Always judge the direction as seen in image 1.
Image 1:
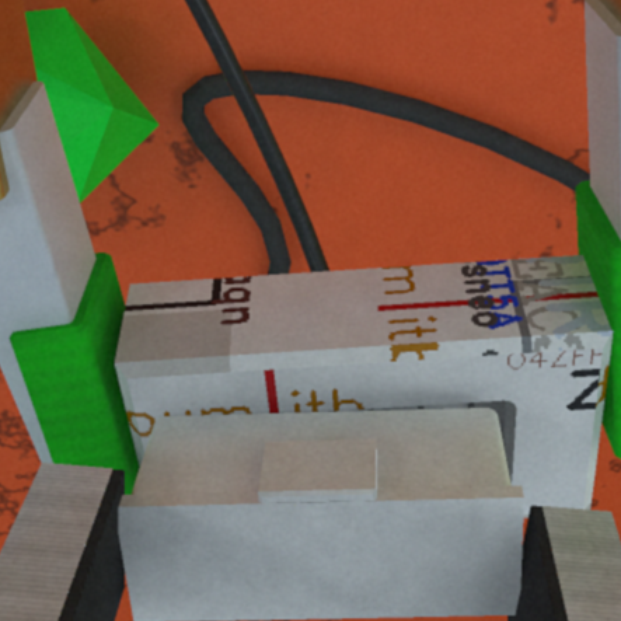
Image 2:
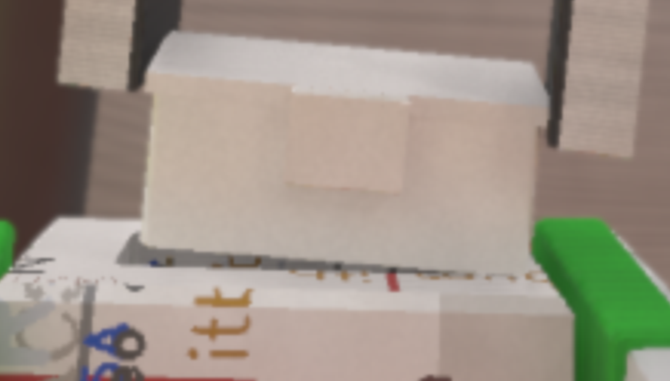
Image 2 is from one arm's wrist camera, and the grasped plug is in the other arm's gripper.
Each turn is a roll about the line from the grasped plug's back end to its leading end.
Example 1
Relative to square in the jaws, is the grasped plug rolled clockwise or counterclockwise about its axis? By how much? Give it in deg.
8 degrees counterclockwise
